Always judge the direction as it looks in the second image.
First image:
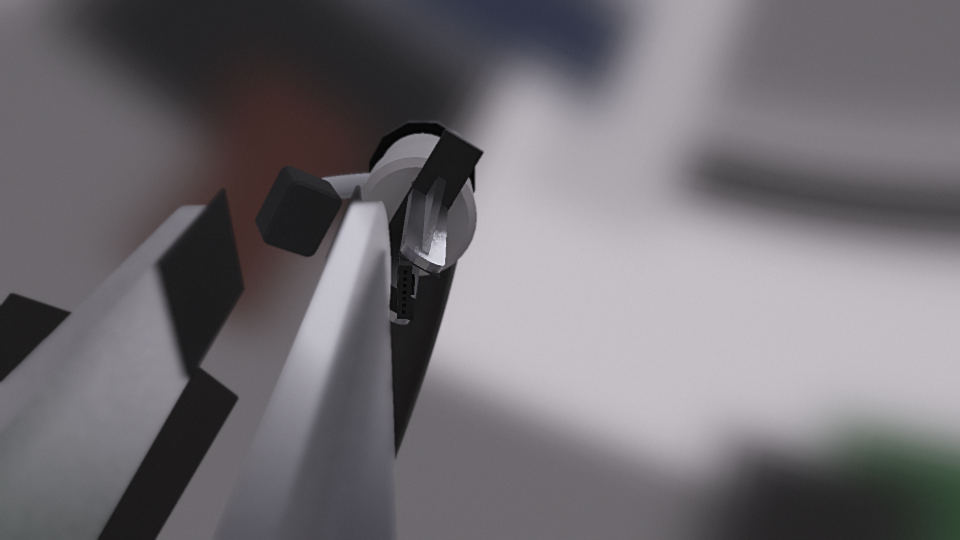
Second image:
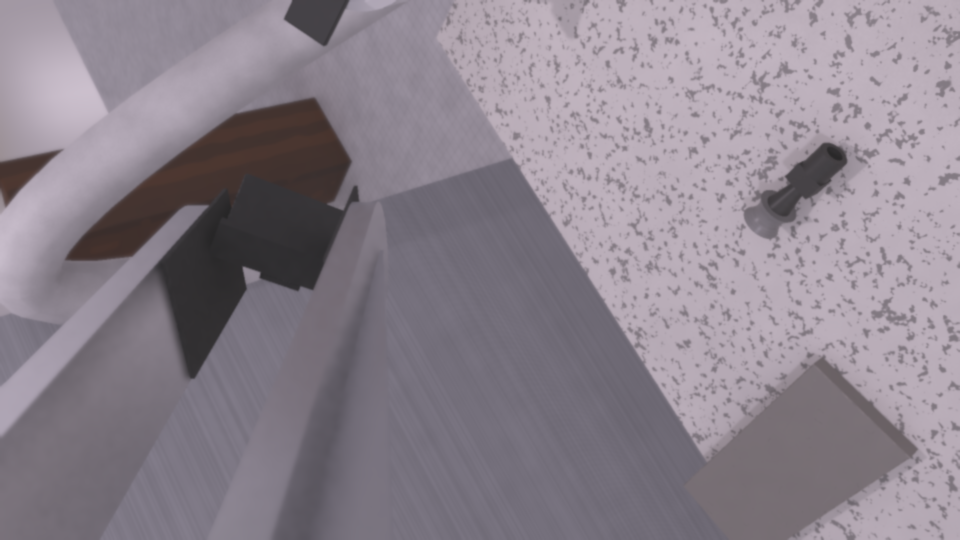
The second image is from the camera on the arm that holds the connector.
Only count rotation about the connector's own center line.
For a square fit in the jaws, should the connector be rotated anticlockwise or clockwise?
anticlockwise
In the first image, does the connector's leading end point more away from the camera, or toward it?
toward
